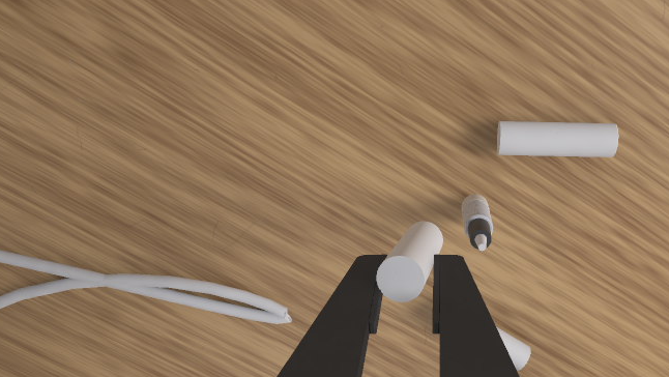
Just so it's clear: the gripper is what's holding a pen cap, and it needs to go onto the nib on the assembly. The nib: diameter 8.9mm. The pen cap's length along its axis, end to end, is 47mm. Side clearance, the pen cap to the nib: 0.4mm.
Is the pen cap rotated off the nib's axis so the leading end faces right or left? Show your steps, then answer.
Leading end at [424, 239]
30 mm back along its center line: [410, 262]
If it were straight, that would be at [421, 273]
The difference has a component of 10.4 px left
At about 3.28 px/mm, that's 10.4 / 3.28 = 3.2 mm
Its rear end leans asin(3.2 / 30) = 6° that way, so its leading end points right
Answer: right
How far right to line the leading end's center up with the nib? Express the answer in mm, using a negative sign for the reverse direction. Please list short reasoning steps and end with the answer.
Leading end at [424, 239], nib at [482, 247]
Gap along the axis ≈ 1.4 mm
Pushed straight on, it lands at [424, 238]
Its miss has a component of 57.2 px left
Scale that way ≈ 2.8 px/mm
Offset = 57.2 / 2.8 = 20.4 mm
Answer: 20.4
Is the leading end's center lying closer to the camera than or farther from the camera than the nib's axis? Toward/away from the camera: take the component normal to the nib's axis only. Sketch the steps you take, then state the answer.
Leading end at [424, 239], nib at [482, 247]
Gap along the axis ≈ 1.4 mm
Pushed straight on, it lands at [424, 238]
Its miss has a component of 12.4 px closer to the camera
Scale that way ≈ 2.63 px/mm
Offset = 12.4 / 2.63 = 4.7 mm
Answer: closer
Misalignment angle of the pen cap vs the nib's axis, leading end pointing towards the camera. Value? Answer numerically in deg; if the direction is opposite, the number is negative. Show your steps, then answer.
Leading end at [424, 239]
30 mm back along its center line: [410, 262]
If it were straight, that would be at [421, 273]
The difference has a component of 10.5 px closer to the camera
At about 3.04 px/mm, that's 10.5 / 3.04 = 3.5 mm
Its rear end leans asin(3.5 / 30) = 7° that way, so its leading end points farther from the camera
Answer: -7
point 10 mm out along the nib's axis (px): [484, 257]
